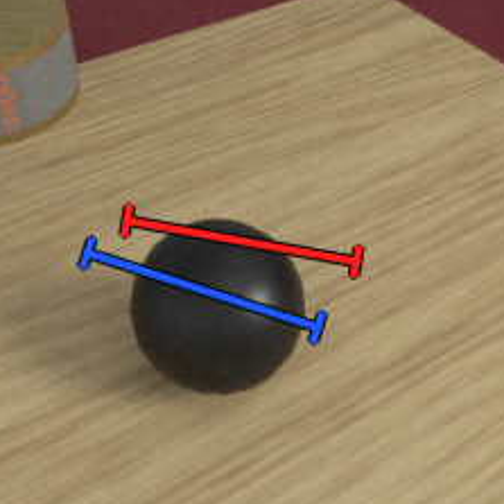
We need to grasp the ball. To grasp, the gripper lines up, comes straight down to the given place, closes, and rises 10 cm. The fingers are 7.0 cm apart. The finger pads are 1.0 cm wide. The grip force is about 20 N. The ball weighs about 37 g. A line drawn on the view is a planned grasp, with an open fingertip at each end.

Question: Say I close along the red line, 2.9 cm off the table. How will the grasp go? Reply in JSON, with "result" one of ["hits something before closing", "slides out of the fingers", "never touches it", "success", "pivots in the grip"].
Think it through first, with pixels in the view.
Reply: Open fingertips: (127, 220) and (356, 261)
Way in: clear.
The fingers overlap it by 1.2 cm from their tips.
They meet a corner or a slope.
That's too steep for friction to hold.
Answer: {"result": "slides out of the fingers"}
